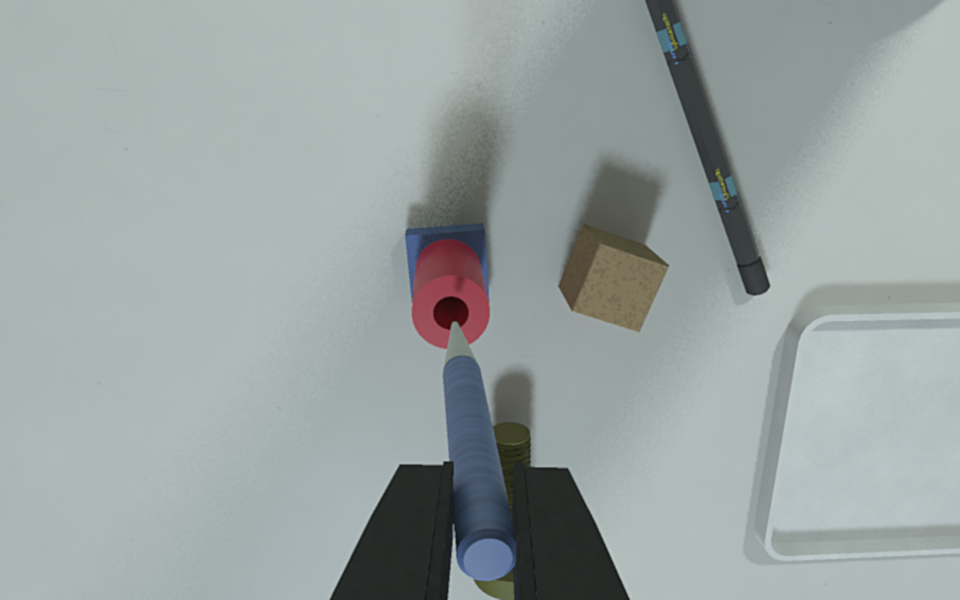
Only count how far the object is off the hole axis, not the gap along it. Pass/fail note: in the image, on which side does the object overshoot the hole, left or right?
Right
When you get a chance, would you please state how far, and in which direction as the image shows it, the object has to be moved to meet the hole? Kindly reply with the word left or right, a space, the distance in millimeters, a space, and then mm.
left 0.9 mm
